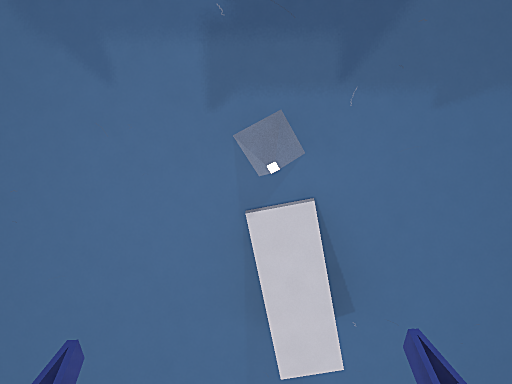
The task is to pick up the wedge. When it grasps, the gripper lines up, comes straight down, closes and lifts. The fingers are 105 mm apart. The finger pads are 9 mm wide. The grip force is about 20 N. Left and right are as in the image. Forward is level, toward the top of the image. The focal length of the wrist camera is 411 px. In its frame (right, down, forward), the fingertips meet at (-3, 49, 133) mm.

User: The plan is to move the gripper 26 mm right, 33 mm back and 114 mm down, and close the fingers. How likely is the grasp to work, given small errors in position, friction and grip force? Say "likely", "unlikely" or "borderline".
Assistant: unlikely

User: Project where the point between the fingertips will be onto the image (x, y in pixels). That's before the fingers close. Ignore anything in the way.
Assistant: (286, 218)
